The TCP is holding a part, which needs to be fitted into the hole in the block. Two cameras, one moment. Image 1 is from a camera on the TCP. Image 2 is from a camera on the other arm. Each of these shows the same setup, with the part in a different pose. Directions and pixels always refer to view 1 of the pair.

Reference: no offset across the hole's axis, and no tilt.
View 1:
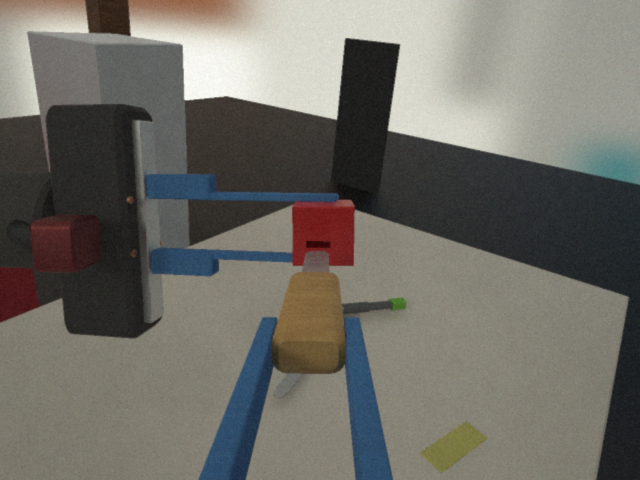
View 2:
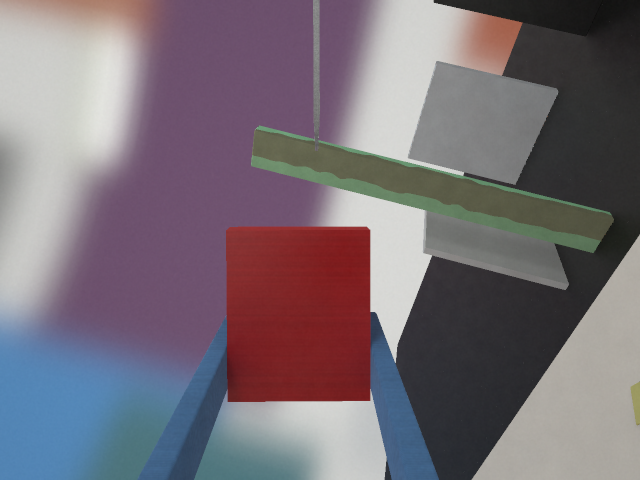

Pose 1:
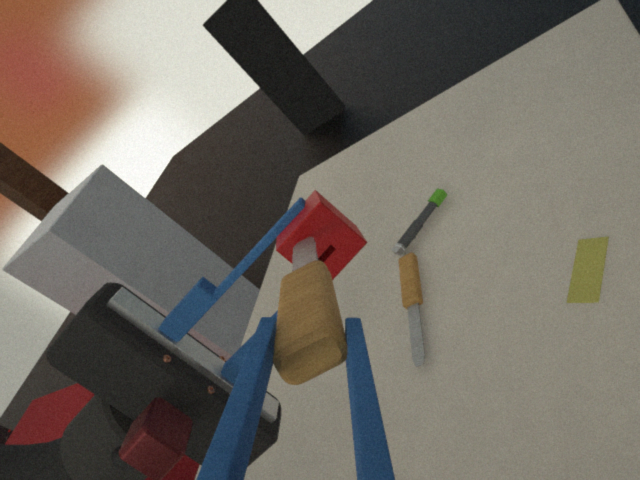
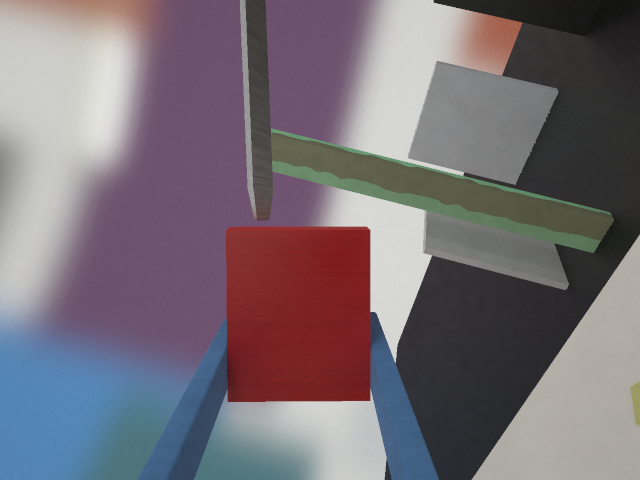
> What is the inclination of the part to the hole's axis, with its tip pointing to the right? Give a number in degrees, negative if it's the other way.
1
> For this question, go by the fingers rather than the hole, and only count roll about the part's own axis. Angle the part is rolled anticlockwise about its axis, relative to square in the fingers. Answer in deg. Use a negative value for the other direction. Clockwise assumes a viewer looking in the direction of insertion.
28
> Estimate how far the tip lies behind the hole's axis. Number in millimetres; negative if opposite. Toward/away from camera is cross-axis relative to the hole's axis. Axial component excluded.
-11.4
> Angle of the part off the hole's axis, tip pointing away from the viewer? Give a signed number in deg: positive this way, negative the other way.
2
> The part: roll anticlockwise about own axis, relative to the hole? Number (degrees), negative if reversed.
-20
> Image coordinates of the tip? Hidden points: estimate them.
[303, 240]

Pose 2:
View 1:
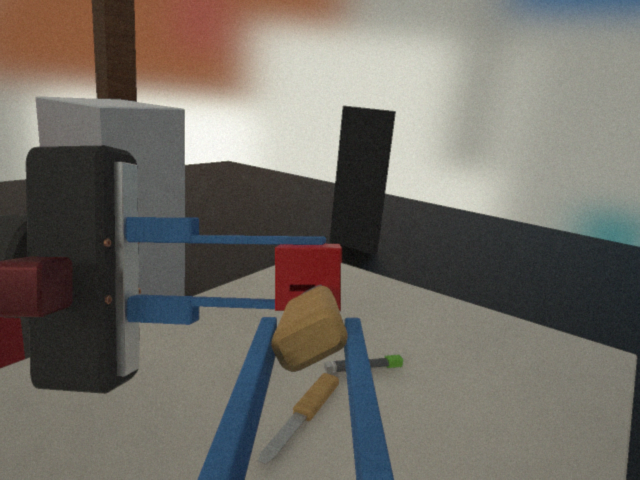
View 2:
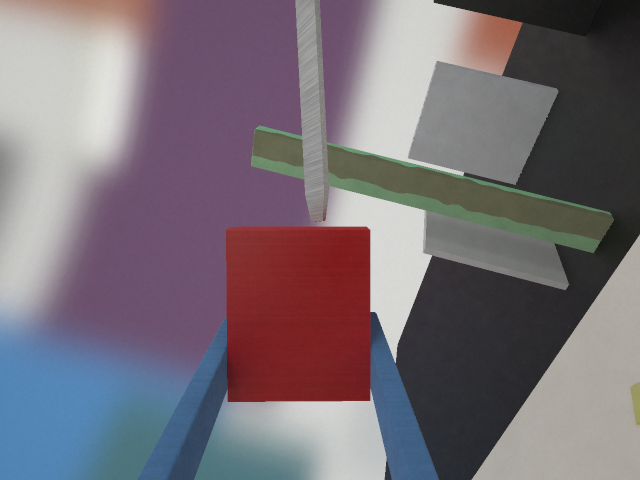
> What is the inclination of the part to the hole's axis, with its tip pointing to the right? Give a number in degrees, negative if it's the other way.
-1
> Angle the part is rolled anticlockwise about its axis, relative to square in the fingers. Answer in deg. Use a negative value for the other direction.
27
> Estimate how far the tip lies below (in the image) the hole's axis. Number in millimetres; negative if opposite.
0.4
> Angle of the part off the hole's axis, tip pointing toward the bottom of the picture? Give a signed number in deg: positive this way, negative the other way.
3
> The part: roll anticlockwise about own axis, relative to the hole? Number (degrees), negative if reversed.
27
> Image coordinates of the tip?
[311, 289]

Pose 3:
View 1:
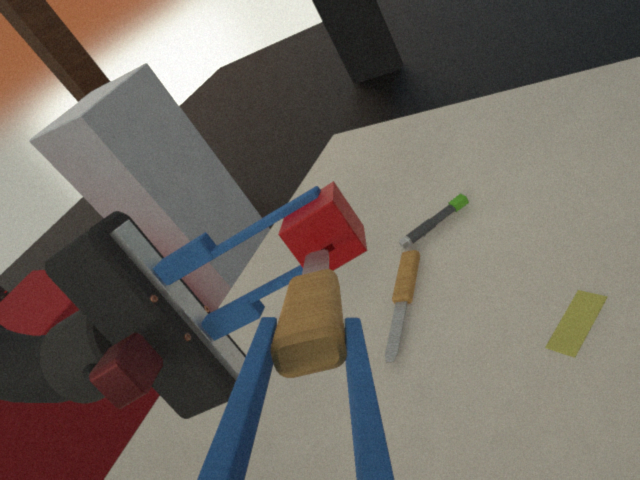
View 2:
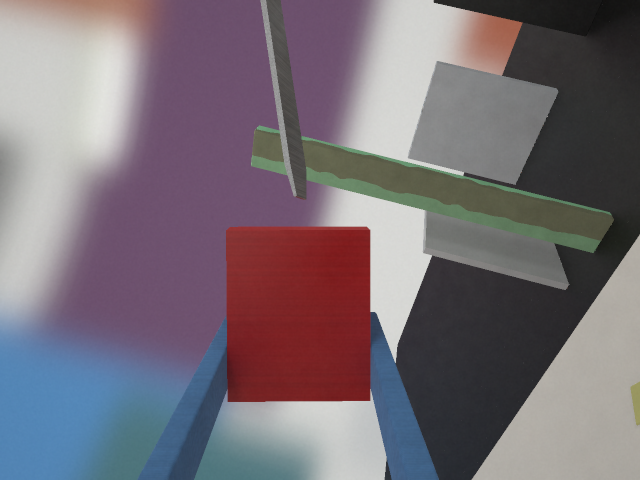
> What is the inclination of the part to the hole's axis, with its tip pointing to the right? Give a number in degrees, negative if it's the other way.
0
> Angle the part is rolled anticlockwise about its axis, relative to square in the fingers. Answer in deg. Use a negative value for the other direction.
14
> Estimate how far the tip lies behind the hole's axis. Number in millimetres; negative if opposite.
-3.2
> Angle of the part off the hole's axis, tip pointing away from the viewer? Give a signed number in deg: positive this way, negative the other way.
11
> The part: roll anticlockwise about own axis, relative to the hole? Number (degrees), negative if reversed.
-20
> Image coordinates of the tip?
[317, 251]

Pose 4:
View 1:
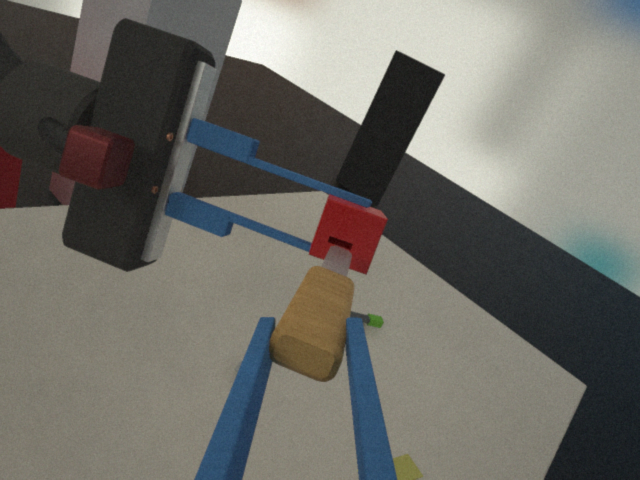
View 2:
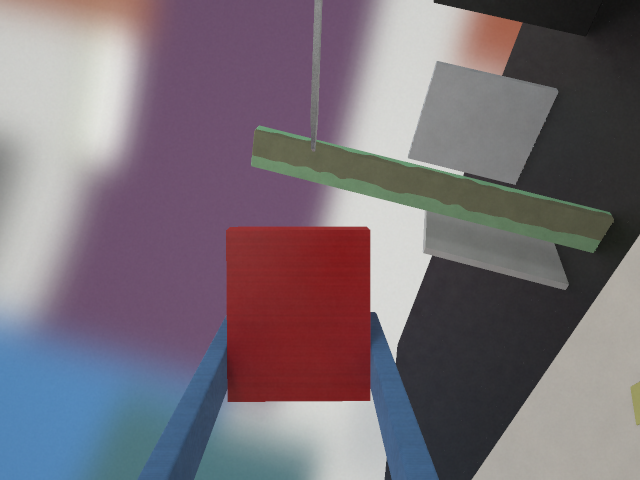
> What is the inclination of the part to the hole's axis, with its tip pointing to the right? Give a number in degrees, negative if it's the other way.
5
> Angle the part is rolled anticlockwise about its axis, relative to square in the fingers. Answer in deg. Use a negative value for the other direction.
-21
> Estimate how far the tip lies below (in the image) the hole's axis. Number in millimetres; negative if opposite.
-0.7
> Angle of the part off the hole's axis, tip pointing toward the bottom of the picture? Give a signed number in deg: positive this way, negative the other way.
-1
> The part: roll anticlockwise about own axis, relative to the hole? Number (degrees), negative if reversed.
-2
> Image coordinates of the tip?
[342, 248]
